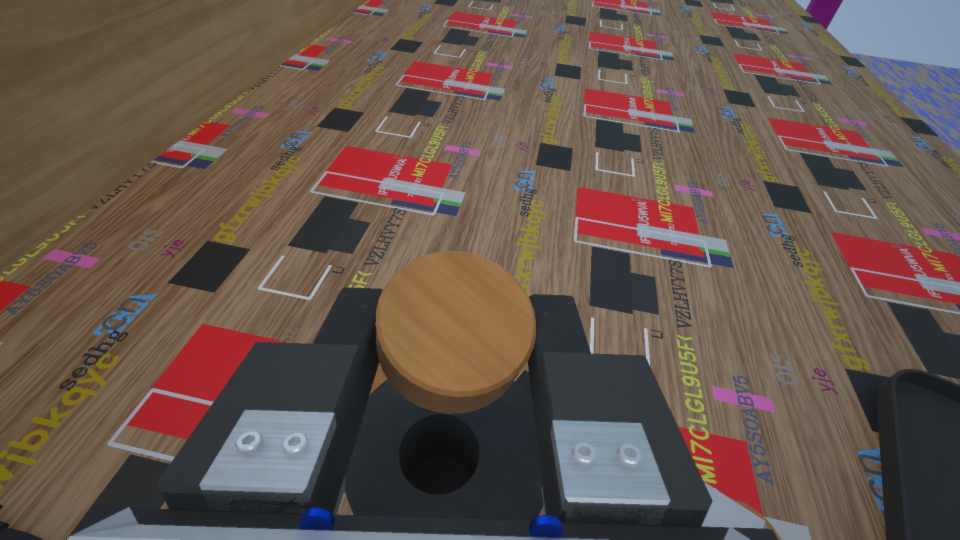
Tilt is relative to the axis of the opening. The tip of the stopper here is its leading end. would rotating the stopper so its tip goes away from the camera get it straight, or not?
no
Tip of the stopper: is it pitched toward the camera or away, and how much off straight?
Away, 11°
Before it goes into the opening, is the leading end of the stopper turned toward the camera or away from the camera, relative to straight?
away
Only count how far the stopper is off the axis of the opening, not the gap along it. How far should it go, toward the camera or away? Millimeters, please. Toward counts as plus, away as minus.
+11.4 mm
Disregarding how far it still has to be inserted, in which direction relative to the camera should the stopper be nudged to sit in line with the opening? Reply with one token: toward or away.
toward
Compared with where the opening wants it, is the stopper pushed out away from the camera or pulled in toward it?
Pushed out
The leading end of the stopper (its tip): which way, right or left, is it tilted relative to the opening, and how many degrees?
Left, 6°
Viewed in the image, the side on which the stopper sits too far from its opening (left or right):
Right
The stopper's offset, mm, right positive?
0.7 mm
